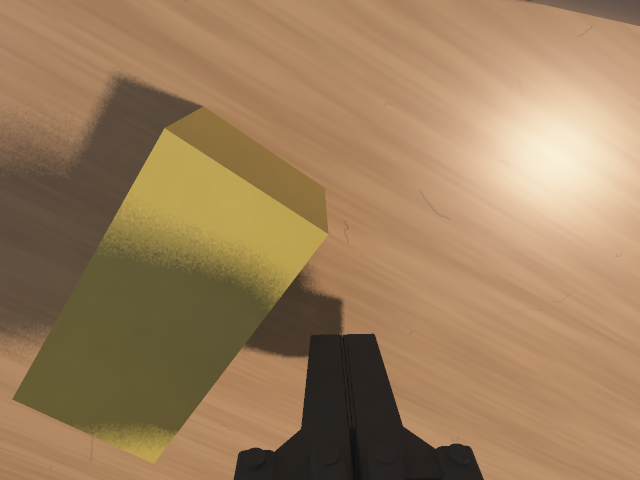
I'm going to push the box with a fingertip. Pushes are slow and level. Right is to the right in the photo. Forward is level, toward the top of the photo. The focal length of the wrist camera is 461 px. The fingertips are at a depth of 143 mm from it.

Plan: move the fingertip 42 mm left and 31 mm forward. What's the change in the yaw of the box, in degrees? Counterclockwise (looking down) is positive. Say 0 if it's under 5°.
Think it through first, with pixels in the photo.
The push goes from (342, 365) to (197, 275).
In the photo, it goes mostly left.
The center of mass is at (178, 286). Projected to the push's height, it's at (180, 282).
The push's line passes above the center of mass.
Pushing left, above the center of mass, turns it counterclockwise.
Answer: 29
